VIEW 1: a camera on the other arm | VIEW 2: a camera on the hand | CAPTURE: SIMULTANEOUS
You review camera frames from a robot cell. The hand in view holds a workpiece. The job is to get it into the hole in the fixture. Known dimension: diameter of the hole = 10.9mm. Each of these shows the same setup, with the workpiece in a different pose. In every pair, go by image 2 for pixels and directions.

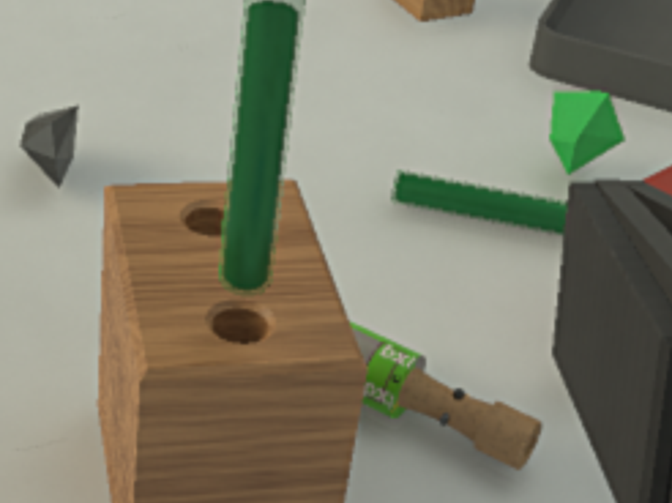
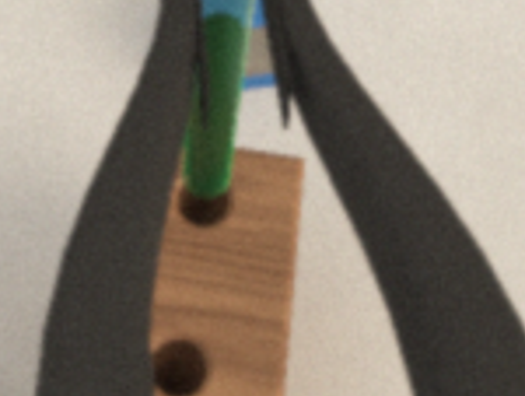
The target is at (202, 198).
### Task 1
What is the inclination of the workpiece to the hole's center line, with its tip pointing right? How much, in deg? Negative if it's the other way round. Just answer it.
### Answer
+0.1
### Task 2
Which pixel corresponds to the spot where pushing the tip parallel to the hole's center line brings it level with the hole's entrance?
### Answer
(203, 197)

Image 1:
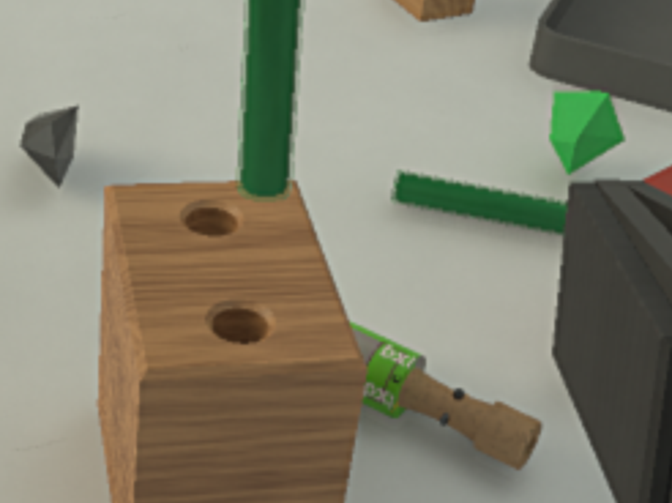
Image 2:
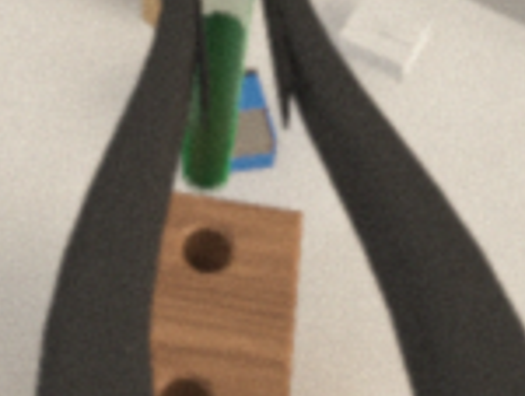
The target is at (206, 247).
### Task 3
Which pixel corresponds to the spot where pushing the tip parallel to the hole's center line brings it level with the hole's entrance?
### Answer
(198, 247)

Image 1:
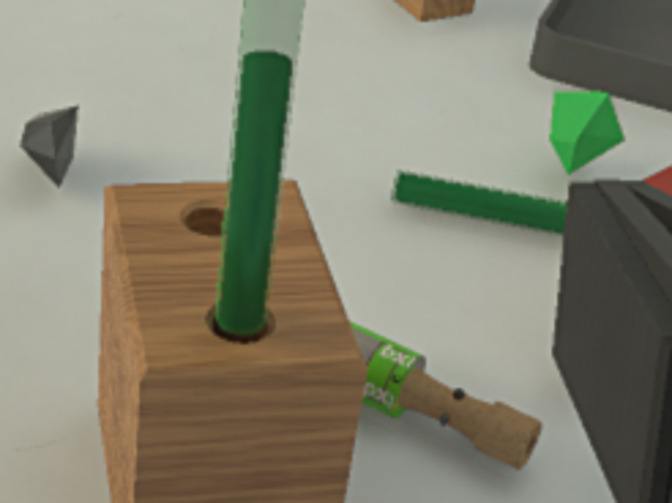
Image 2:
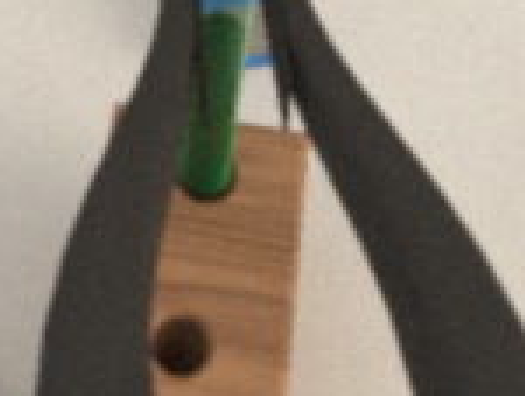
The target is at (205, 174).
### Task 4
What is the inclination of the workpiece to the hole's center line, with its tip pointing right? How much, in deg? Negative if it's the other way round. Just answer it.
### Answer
0.0
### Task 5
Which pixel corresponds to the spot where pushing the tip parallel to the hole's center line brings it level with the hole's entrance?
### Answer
(205, 174)

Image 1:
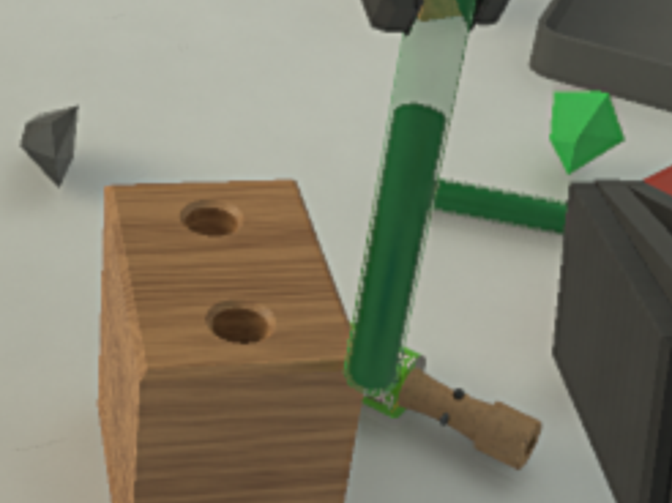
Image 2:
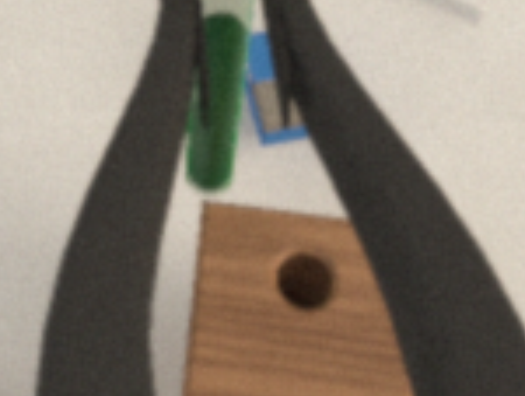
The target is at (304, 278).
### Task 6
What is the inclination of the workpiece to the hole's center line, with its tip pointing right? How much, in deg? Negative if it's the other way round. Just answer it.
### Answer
+0.6
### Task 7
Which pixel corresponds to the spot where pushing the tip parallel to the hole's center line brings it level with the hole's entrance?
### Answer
(208, 176)
